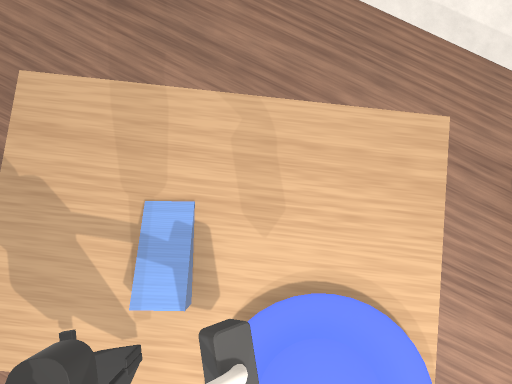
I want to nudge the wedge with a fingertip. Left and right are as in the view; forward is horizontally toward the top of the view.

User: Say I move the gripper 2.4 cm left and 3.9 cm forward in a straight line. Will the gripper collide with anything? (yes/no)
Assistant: no
